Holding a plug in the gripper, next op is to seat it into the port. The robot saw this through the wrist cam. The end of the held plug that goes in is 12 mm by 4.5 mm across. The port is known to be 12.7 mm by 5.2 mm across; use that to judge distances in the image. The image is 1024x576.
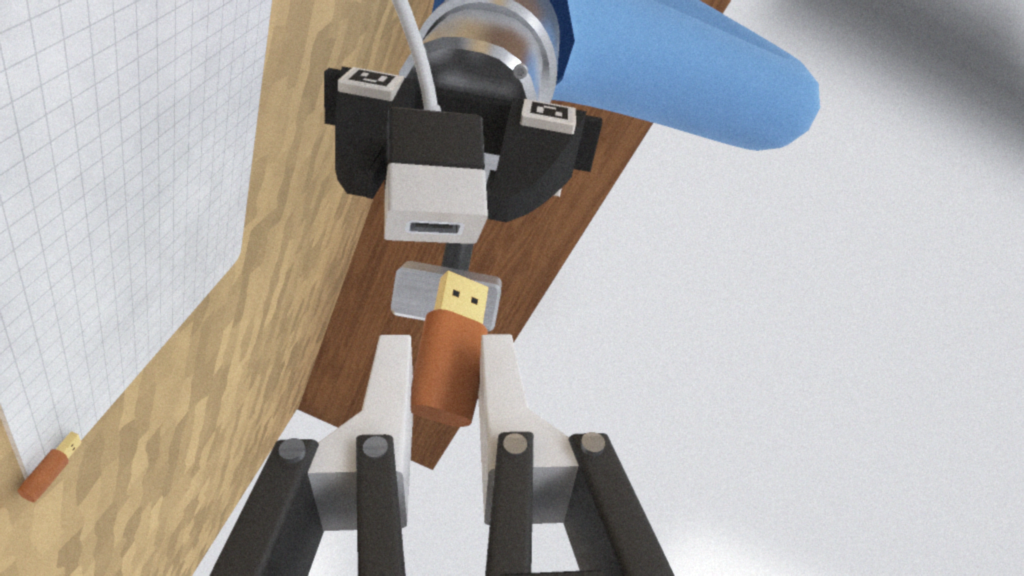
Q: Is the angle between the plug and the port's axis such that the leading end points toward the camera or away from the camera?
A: Away
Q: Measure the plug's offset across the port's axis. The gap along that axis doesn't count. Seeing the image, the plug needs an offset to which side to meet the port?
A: The left
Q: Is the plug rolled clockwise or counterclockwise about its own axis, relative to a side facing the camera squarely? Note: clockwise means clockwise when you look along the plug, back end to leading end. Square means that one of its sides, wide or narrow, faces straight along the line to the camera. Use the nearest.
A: Clockwise
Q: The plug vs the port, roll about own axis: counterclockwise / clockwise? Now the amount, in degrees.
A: Clockwise, 17 degrees
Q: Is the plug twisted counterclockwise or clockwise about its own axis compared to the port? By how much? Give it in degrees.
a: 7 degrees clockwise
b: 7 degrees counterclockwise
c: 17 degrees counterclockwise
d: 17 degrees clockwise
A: d
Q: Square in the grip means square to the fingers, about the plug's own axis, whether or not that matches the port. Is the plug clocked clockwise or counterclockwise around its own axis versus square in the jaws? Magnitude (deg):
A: Clockwise, 26 degrees
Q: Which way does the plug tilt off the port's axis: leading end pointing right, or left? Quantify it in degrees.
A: Right, 11 degrees
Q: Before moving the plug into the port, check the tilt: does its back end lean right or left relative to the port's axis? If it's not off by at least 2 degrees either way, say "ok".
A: Left
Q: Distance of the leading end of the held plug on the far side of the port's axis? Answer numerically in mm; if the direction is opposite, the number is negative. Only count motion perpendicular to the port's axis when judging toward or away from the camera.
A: 4.8
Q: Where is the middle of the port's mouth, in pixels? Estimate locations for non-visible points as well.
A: (434, 227)
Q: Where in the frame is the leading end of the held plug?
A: (464, 281)
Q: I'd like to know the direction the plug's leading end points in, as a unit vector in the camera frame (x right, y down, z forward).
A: [0.11, -0.84, 0.52]
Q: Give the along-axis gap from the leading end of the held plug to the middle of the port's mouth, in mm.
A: 13.3 mm
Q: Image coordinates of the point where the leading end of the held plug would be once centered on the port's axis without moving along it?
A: (435, 275)
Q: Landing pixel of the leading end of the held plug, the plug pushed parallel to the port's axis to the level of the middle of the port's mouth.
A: (462, 235)
